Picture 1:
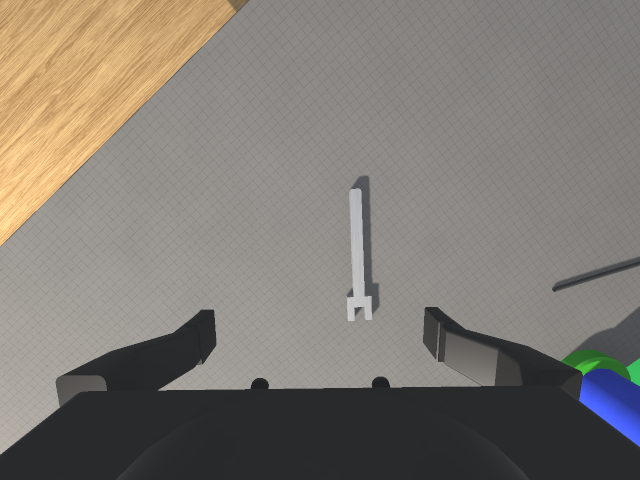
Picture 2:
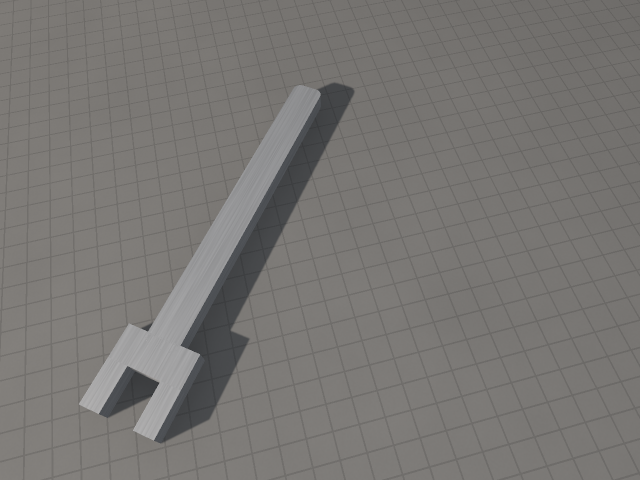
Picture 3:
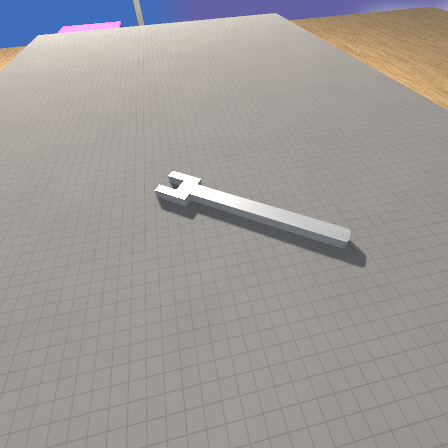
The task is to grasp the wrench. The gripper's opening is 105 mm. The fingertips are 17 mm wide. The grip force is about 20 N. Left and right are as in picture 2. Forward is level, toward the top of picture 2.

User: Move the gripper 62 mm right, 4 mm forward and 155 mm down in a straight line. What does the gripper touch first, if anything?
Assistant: Nothing
